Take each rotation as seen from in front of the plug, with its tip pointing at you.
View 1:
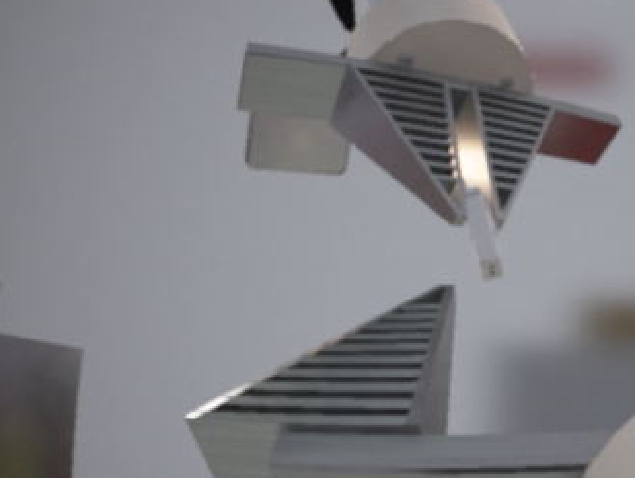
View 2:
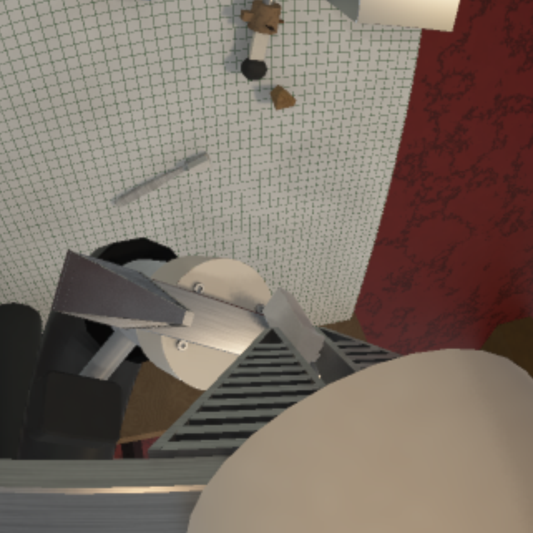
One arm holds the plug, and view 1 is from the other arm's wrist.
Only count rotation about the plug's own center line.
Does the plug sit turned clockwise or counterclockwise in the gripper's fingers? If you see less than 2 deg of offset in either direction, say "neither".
Counterclockwise
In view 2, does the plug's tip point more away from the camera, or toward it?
Away
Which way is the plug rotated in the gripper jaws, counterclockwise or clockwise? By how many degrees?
28.7 deg counterclockwise
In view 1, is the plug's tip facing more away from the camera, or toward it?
Toward
